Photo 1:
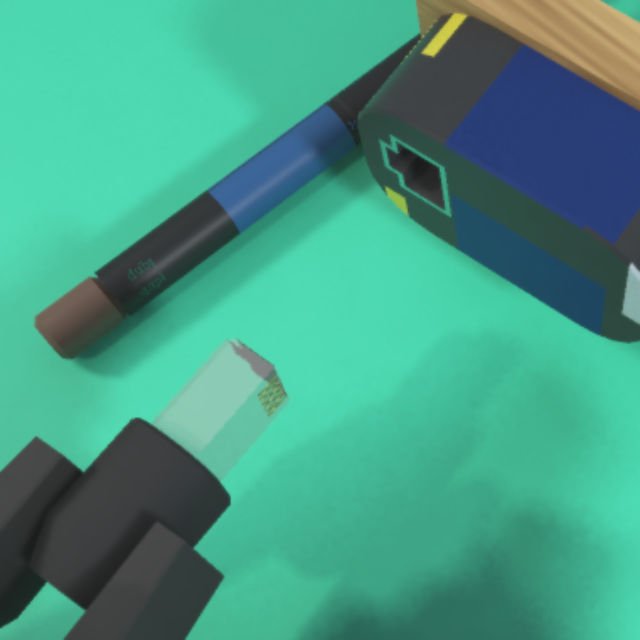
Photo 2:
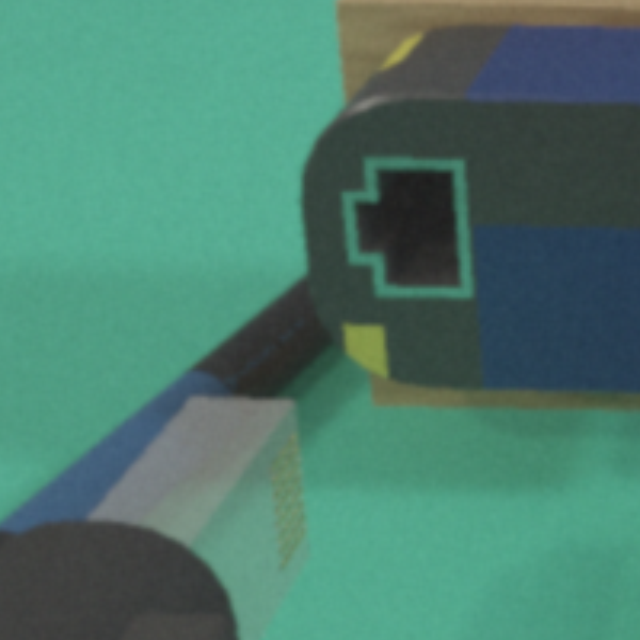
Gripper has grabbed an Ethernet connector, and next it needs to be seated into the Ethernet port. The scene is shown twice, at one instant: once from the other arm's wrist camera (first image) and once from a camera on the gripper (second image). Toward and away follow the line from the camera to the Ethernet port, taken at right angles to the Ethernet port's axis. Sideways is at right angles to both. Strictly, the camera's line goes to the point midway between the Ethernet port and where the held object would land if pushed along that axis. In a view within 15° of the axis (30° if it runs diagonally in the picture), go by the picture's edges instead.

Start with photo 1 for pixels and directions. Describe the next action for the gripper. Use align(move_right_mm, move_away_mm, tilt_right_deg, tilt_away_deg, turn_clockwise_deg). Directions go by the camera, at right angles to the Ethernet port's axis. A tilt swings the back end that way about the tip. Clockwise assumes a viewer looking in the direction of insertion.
align(0.4, 1.2, 2, 1, 0)
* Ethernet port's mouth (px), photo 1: (421, 176)
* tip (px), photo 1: (263, 369)
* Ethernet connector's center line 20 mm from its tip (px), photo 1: (158, 489)
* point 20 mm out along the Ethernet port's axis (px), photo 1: (332, 288)
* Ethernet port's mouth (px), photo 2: (419, 228)
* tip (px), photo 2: (253, 475)
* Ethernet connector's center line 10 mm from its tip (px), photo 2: (172, 589)
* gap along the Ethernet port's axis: 34.4 mm
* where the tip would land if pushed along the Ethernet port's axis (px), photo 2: (418, 215)
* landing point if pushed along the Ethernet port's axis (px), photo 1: (421, 172)
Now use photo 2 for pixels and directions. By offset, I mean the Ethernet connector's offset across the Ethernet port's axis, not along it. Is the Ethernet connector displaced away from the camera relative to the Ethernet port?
No
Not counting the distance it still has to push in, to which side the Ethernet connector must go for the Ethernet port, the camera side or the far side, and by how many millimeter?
To the far side, 1.1 mm.
